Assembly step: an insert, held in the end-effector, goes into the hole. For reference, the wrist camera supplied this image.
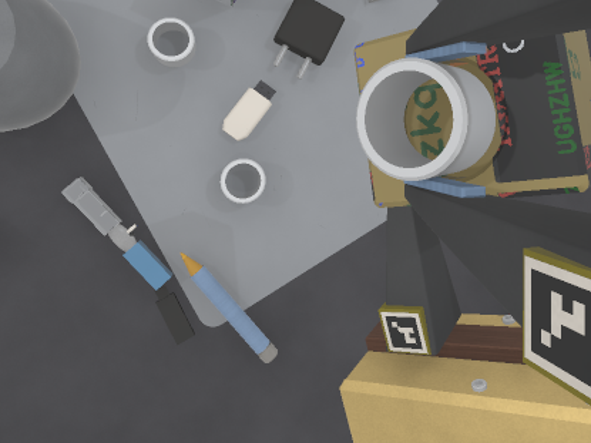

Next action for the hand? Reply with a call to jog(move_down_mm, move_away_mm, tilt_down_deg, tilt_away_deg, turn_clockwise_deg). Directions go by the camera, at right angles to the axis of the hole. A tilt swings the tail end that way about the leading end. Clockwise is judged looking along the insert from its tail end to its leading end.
jog(0.0, 0.0, 0, 0, 0)
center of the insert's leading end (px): (442, 119)
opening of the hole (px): (442, 119)
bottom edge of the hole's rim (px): (442, 180)
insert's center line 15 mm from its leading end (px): (419, 119)
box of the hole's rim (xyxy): [388, 58, 503, 180]
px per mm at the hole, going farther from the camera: 3.4
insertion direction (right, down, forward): [0.53, 0.01, 0.85]
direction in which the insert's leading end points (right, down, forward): [0.53, 0.01, 0.85]
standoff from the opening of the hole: 1 mm
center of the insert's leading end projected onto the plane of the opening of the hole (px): (442, 119)
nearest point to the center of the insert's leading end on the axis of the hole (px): (442, 119)
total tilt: 0°
